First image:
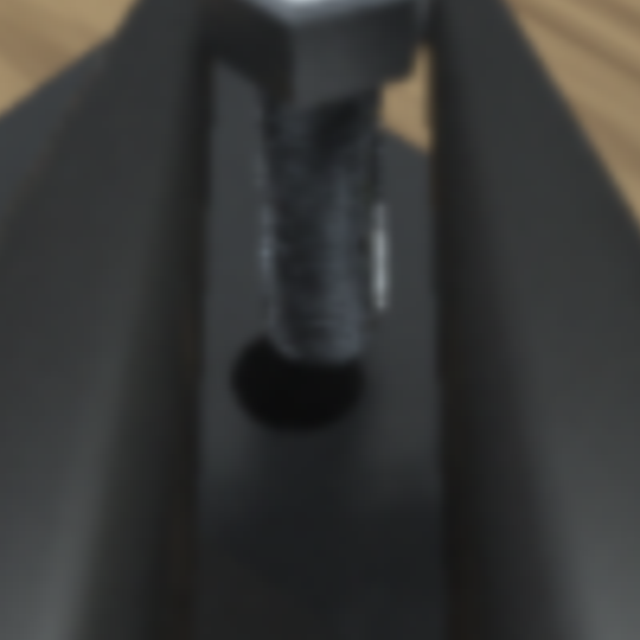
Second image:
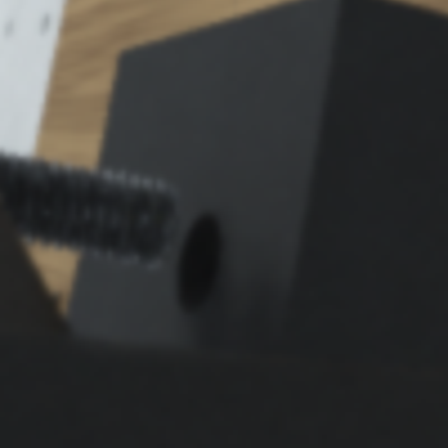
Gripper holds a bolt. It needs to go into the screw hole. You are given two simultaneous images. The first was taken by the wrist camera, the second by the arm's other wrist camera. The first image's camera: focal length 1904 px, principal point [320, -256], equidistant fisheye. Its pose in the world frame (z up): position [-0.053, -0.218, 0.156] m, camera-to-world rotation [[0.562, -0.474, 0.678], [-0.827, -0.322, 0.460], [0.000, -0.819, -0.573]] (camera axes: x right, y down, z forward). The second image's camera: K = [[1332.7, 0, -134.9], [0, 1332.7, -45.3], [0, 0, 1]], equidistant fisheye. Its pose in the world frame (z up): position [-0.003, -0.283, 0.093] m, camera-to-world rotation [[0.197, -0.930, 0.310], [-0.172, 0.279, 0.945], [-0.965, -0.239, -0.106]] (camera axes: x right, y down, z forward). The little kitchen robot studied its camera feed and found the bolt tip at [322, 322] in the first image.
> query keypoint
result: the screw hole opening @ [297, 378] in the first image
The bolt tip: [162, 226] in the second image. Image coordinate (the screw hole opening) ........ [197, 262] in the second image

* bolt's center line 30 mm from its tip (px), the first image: [318, 17]
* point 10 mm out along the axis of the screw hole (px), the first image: [295, 292]
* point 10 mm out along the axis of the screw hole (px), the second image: [96, 242]
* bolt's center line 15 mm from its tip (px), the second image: [5, 195]
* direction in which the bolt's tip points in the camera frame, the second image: [0.97, 0.23, 0.11]
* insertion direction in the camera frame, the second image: [0.97, 0.24, 0.11]
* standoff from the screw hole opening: 4.1 mm
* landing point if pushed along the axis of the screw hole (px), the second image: [203, 234]
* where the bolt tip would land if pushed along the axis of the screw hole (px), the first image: [322, 357]
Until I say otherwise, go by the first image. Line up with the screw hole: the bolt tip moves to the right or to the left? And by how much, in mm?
left, 1.8 mm
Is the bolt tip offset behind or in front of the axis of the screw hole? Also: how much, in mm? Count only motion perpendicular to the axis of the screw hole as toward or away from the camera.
behind, 1.9 mm
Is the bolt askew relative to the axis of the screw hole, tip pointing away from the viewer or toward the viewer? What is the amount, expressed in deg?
away, 1°
